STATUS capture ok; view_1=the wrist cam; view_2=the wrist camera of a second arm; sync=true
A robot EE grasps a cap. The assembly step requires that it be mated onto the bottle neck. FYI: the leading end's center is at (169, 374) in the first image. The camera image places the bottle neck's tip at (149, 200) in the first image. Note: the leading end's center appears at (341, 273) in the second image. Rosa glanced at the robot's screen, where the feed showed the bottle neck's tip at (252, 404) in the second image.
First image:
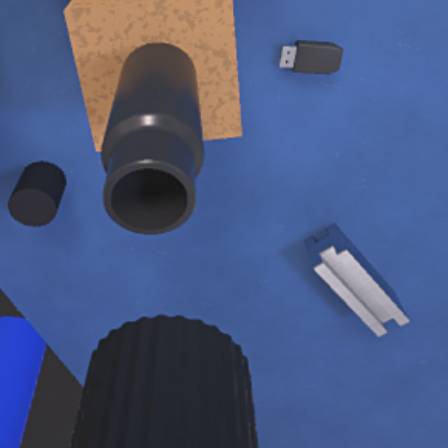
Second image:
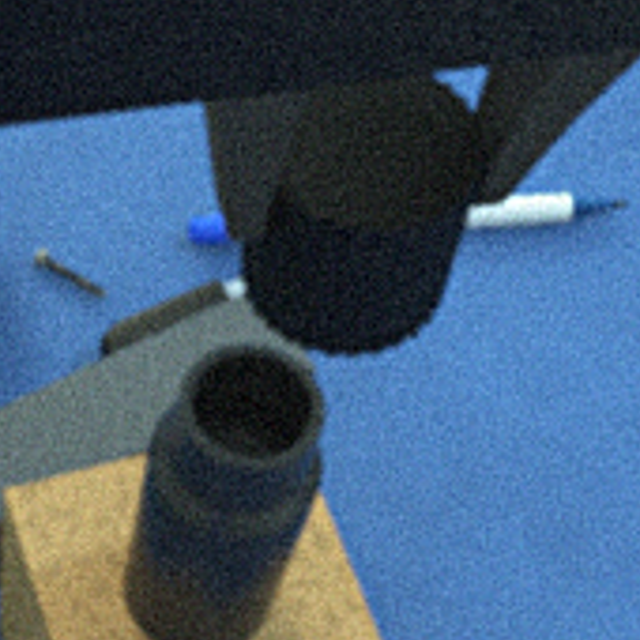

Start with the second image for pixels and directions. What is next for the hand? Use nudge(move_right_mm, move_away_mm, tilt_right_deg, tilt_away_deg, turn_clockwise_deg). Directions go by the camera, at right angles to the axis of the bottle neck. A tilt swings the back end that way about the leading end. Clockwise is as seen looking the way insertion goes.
nudge(-7.6, 0.8, 4, -2, 0)

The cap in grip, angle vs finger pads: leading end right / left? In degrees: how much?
right, 2.5°
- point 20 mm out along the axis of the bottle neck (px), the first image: (145, 253)
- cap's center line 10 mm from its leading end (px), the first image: (166, 427)
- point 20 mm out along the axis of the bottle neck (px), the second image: (269, 347)
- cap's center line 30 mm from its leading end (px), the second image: (370, 145)
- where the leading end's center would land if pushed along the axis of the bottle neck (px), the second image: (290, 420)
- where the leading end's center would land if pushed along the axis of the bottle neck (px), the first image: (171, 211)

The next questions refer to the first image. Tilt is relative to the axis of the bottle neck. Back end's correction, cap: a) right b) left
a

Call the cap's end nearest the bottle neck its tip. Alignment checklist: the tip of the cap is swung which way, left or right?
right
